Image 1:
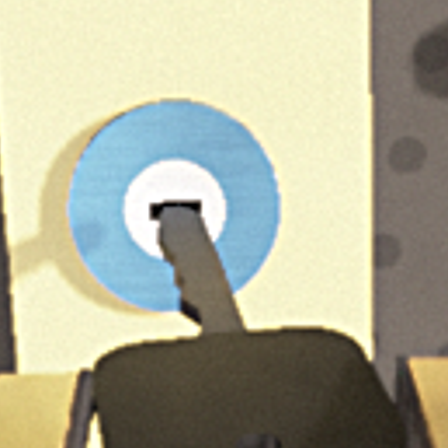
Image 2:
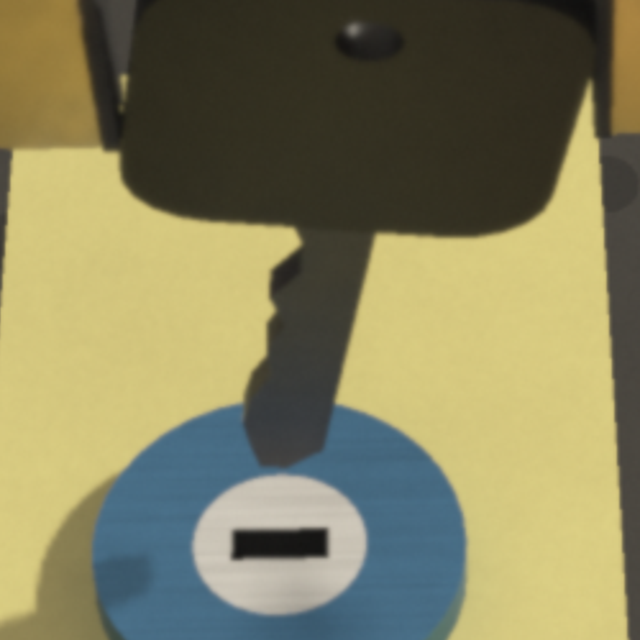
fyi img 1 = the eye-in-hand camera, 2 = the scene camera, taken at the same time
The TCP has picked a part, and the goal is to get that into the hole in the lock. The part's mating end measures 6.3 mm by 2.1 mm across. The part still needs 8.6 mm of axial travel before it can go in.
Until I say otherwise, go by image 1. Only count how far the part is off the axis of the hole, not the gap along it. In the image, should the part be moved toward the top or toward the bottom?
Bottom
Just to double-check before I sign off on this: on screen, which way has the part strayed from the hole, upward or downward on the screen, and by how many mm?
Upward, 1.5 mm
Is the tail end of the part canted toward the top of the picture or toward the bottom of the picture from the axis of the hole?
down
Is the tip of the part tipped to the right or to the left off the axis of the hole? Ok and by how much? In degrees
left, 8°
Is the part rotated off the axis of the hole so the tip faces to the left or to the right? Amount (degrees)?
left, 8°
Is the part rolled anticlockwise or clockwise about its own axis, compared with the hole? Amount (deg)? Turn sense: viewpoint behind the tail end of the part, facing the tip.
0°
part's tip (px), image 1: (172, 214)
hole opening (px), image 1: (174, 210)
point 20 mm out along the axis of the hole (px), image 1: (173, 250)
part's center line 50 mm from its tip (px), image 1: (249, 432)
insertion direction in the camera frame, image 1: [0.00, -0.32, 0.95]
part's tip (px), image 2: (273, 454)
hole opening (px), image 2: (279, 544)
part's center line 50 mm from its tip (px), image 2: (359, 64)
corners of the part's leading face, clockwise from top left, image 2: (260, 439), (287, 441), (287, 468), (260, 466)
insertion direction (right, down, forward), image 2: [-0.04, 0.65, 0.76]
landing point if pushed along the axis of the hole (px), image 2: (278, 527)
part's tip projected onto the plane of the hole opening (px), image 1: (173, 198)
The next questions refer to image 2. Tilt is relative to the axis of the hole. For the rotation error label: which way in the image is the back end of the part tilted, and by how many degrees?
Right, 7°
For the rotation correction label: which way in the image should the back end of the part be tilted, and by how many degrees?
Left, 7°
